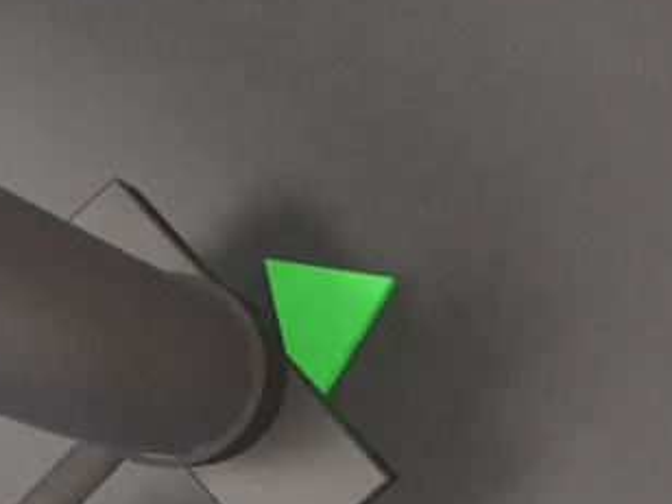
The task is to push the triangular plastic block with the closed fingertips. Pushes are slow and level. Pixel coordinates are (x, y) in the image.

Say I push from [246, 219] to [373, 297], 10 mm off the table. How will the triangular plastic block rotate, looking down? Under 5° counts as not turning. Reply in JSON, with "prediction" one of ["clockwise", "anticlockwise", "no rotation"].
{"prediction": "clockwise"}
